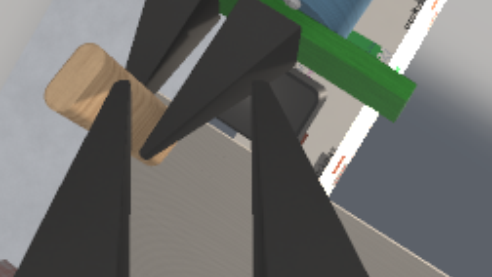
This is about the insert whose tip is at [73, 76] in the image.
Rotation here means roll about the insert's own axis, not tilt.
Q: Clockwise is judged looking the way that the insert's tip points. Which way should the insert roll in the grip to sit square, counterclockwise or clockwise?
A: Clockwise
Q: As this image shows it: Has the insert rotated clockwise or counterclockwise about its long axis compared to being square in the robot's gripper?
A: Clockwise
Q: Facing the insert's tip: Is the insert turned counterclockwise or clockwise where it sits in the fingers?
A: Clockwise
